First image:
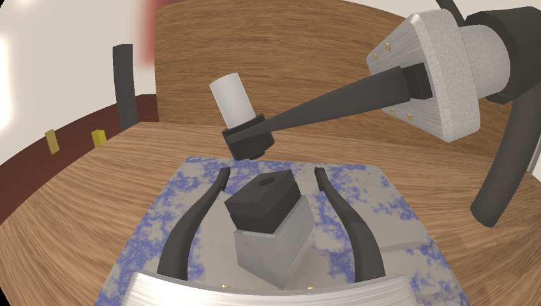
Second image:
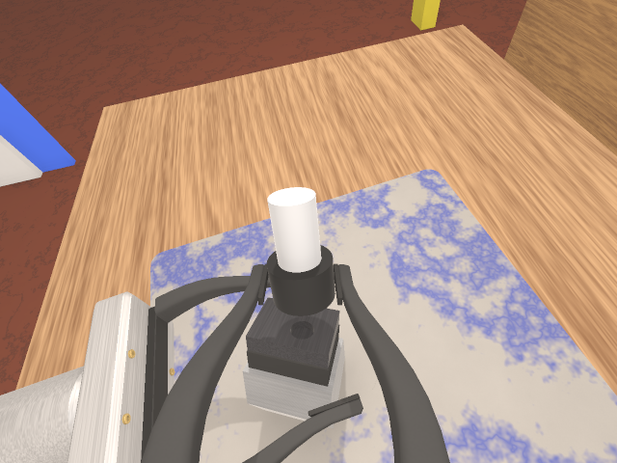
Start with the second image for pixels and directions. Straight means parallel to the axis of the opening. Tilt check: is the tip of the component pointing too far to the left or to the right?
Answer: right

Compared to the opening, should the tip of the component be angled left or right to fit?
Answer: Left.

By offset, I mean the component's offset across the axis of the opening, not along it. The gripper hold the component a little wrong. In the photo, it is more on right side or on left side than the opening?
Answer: Right side
